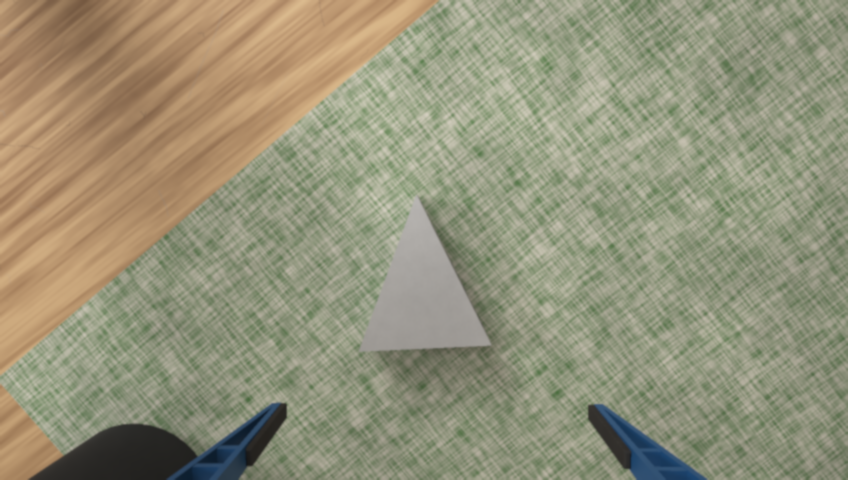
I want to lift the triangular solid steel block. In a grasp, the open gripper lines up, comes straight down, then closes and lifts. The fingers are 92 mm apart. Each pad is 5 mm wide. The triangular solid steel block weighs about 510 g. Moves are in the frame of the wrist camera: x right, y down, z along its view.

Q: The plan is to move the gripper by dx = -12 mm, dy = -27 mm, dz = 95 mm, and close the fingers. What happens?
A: It's held firmly, and lifts cleanly.

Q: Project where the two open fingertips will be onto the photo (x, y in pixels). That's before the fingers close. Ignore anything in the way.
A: (317, 290) and (499, 290)

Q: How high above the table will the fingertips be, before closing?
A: 13 mm
